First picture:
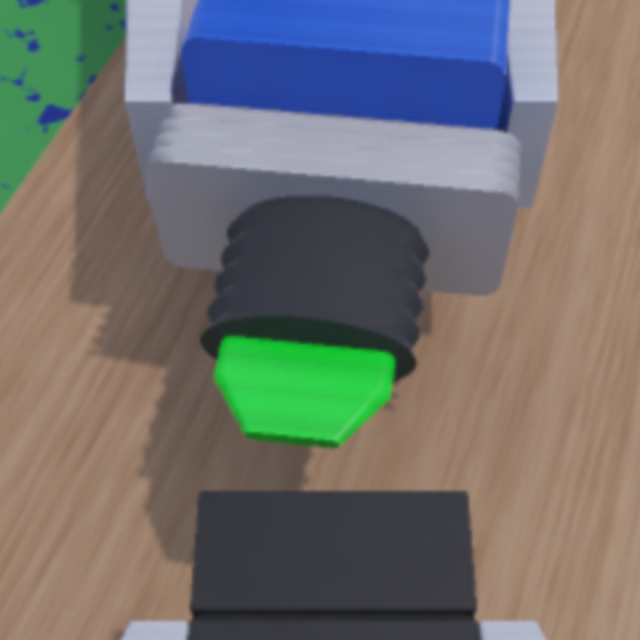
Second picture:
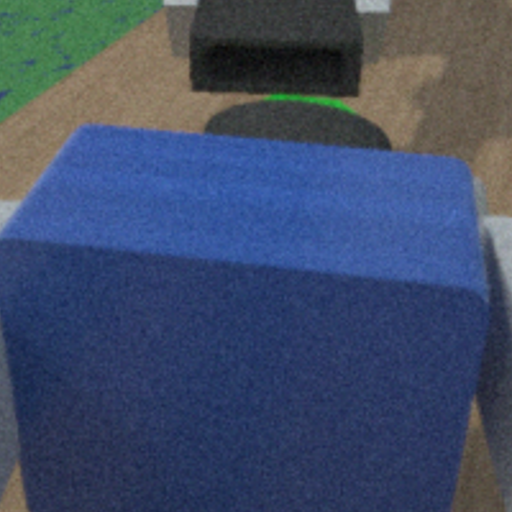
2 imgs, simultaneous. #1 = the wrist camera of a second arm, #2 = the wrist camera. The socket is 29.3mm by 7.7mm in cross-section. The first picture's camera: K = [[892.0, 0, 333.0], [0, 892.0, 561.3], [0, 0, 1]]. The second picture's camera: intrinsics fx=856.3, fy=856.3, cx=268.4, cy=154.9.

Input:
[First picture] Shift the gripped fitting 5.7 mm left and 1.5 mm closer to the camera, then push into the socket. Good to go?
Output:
No. That move goes the wrong way. Tilt the gripped fitting's rear end 7° left, pivoting on its tip. Move the gripped fitting 5.7 mm right and 1.5 mm closer to the camera. Then slide it straight in.
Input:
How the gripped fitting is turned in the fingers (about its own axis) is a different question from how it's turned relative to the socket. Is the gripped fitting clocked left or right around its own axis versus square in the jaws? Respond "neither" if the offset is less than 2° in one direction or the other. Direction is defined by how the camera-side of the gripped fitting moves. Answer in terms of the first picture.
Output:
neither
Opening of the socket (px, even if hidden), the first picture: (333, 513)
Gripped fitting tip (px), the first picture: (292, 440)
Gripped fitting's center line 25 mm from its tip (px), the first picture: (316, 303)
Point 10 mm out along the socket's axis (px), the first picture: (333, 449)
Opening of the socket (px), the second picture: (275, 67)
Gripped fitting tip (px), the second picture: (306, 102)
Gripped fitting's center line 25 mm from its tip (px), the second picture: (289, 169)
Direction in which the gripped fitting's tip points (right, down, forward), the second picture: [0.14, -0.48, 0.87]
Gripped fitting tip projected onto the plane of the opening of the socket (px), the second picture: (304, 74)
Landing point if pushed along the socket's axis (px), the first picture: (290, 518)
